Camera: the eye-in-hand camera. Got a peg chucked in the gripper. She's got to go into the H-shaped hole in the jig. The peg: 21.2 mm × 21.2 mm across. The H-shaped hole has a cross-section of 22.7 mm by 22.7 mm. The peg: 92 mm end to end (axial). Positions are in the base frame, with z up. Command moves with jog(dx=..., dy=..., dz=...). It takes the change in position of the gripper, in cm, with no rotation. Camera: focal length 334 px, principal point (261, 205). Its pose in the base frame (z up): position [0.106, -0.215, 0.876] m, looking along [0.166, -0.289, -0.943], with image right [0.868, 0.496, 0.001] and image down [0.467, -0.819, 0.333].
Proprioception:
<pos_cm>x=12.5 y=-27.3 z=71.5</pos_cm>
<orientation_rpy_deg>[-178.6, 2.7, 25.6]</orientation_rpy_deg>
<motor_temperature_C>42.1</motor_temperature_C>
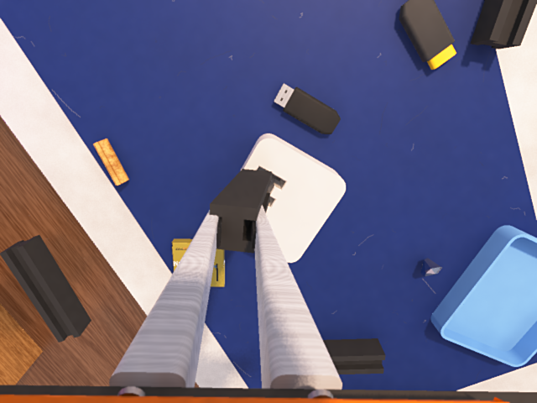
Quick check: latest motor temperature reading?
42.1 C
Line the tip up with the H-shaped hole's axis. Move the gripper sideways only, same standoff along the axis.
jog(dx=0.7, dy=0.0, dz=0.0)
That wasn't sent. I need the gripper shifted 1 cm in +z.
jog(dx=0.0, dy=0.0, dz=1.0)
